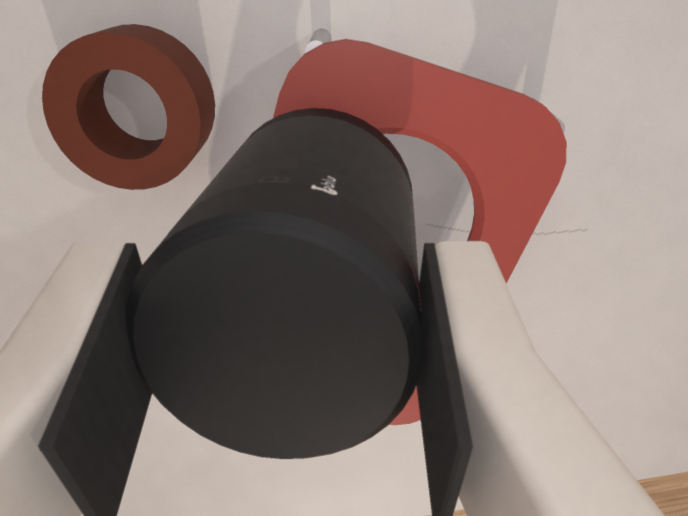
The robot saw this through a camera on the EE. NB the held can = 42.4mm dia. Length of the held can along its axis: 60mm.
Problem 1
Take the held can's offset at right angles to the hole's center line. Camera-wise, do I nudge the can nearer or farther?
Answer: farther
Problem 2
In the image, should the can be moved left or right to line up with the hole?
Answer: Right
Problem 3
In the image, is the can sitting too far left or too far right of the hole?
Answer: Left
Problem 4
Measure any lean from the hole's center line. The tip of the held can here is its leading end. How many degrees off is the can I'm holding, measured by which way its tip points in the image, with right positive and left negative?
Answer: 3°
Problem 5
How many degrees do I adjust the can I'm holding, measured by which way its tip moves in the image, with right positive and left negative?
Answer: -3°
